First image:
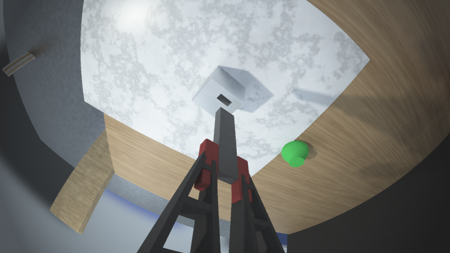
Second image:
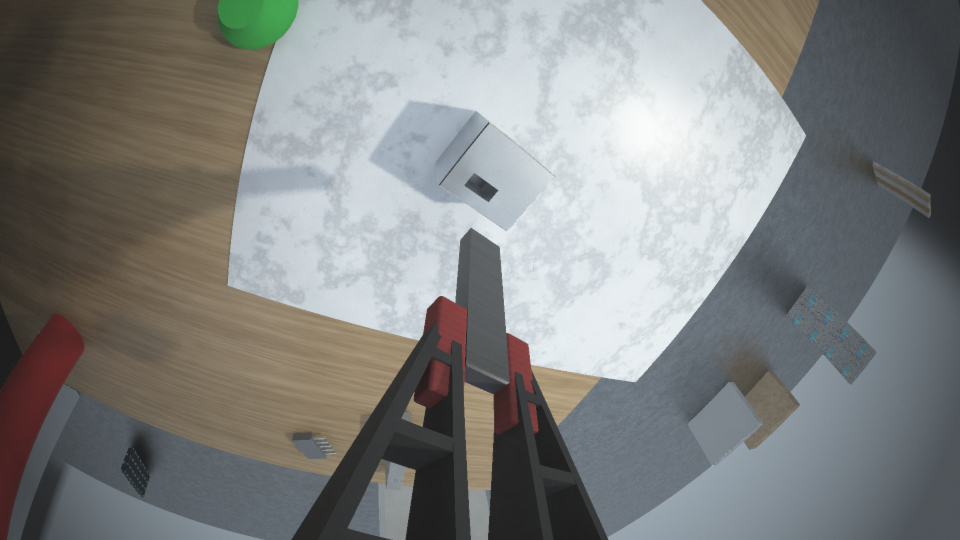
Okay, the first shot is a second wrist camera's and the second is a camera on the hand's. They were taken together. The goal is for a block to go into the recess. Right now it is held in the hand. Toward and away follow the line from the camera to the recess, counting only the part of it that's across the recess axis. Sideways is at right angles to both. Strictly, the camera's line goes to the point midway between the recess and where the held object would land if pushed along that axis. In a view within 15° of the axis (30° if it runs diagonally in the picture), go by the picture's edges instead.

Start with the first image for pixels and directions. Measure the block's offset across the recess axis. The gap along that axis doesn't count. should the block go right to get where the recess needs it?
no
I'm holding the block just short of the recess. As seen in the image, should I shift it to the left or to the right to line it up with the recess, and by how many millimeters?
To the left, 4.5 mm
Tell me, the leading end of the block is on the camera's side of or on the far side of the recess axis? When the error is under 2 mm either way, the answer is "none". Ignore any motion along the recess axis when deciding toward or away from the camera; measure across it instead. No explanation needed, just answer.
Camera's side
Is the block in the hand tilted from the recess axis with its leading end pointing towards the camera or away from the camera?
Away
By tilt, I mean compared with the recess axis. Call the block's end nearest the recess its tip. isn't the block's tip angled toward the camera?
no
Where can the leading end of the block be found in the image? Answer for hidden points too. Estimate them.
(224, 113)
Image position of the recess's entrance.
(224, 100)
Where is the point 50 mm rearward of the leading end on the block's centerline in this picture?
(224, 155)
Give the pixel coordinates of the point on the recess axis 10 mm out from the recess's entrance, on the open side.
(222, 105)
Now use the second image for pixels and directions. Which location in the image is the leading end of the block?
(480, 242)
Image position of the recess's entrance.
(481, 187)
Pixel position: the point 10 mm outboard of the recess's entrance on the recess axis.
(485, 195)
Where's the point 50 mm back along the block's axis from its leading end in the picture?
(480, 331)
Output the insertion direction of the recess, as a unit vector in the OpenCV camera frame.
[-0.17, -0.54, 0.83]
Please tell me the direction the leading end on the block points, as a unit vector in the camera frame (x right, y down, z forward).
[0.00, -0.60, 0.80]
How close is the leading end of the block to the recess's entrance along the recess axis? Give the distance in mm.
37.4 mm
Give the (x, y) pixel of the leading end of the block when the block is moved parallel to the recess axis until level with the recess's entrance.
(467, 207)
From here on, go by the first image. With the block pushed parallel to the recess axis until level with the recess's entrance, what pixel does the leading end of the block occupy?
(230, 93)
